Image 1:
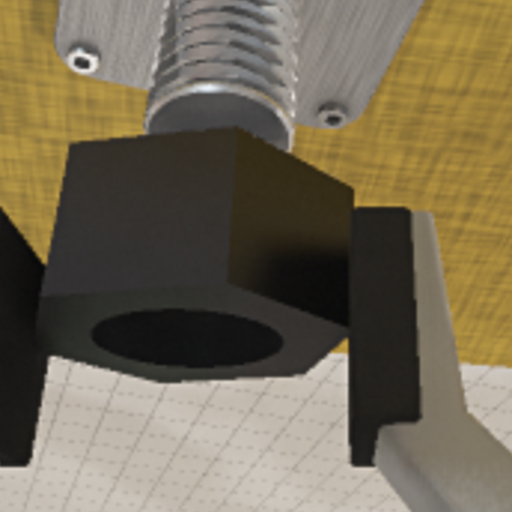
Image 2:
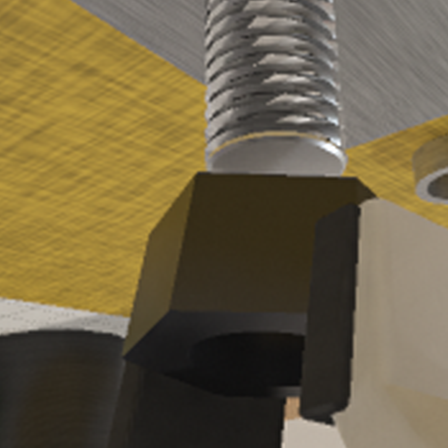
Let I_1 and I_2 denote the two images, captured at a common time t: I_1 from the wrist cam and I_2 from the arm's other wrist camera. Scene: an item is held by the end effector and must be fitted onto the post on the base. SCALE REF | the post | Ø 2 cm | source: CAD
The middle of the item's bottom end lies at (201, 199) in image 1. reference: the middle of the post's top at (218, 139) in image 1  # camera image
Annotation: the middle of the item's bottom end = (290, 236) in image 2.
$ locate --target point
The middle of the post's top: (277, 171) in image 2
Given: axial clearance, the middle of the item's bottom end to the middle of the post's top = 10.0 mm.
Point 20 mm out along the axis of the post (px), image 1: (202, 276)
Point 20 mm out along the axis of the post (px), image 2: (283, 311)
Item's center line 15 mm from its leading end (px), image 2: (277, 345)
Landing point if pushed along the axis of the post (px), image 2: (286, 169)
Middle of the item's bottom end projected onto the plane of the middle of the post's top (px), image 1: (209, 135)
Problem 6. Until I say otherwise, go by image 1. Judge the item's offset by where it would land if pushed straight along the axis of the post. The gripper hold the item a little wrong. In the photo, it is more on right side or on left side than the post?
Left side
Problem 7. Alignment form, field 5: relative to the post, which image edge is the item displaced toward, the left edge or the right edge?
Left edge
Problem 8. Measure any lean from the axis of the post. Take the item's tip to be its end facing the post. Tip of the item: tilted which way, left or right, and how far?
1.6° to the left
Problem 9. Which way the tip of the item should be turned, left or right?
It should be turned to the right.
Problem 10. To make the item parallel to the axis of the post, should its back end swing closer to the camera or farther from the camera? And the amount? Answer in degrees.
Closer, 9.9°
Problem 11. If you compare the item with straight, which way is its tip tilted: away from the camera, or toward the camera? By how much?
Toward the camera, 9.9 degrees
